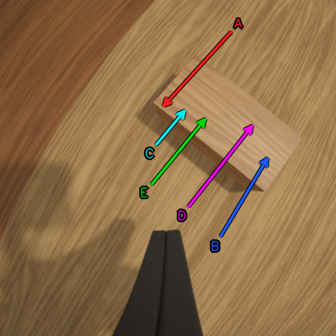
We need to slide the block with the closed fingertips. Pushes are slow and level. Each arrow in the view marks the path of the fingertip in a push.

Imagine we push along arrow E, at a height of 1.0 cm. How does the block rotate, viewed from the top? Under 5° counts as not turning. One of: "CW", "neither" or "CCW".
CW
